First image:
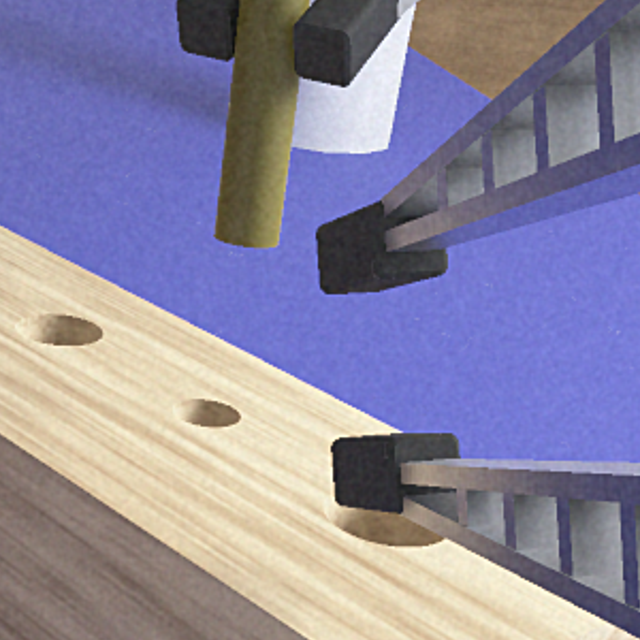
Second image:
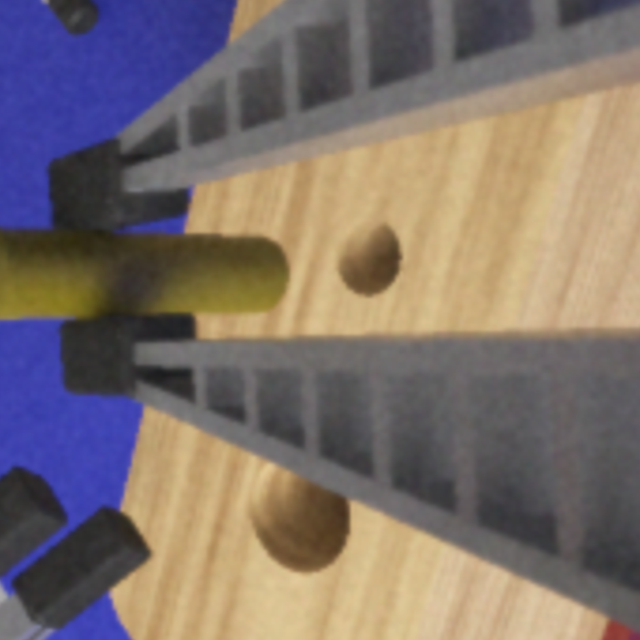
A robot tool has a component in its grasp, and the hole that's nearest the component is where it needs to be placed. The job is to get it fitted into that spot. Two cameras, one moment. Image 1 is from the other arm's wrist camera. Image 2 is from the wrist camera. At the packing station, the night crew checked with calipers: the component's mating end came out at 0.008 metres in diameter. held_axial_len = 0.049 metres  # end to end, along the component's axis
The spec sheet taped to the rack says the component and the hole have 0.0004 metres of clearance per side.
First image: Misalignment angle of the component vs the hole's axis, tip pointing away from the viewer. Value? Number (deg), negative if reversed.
-4
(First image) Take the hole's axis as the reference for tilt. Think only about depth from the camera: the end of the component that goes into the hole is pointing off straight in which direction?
Toward the camera
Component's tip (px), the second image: [257, 274]
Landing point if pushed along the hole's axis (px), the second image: [387, 266]
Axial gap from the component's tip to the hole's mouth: 22.7 mm
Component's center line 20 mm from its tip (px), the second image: [131, 273]
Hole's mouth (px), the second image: [368, 257]
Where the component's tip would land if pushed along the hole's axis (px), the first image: [223, 410]
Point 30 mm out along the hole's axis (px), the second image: [191, 267]
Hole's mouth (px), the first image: [206, 413]
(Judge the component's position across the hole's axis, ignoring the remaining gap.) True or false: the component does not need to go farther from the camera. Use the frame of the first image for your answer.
True
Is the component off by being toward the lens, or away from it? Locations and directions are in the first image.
Away from the lens, 1.7 mm.
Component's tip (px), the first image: [246, 239]
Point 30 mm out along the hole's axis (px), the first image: [236, 181]
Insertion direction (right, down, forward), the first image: [-0.13, 0.88, 0.46]
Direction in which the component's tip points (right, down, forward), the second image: [0.72, -0.07, 0.69]
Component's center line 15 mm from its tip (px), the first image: [261, 114]
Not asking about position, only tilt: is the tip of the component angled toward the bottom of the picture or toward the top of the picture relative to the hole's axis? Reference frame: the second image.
Down
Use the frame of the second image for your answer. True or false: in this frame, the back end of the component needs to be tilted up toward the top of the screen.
False
